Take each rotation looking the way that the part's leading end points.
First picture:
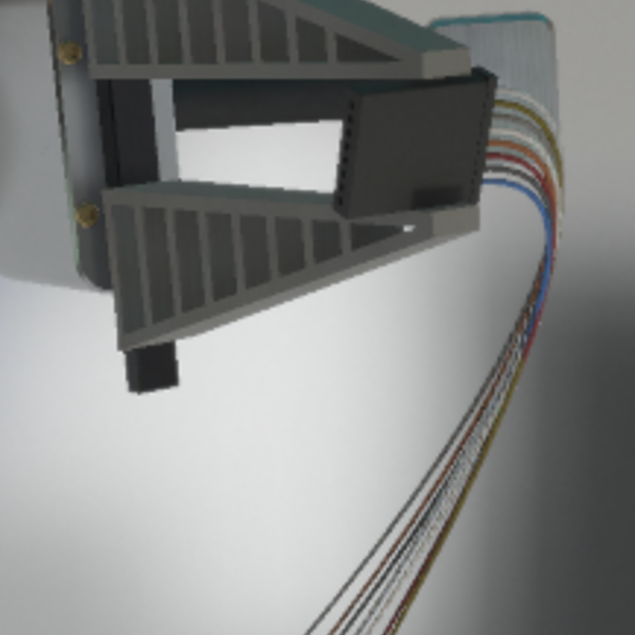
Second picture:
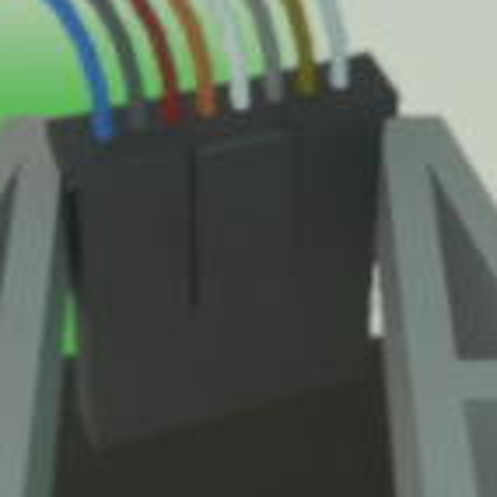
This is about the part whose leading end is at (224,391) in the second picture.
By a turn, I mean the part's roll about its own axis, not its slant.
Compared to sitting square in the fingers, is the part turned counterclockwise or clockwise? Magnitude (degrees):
19.2 degrees counterclockwise
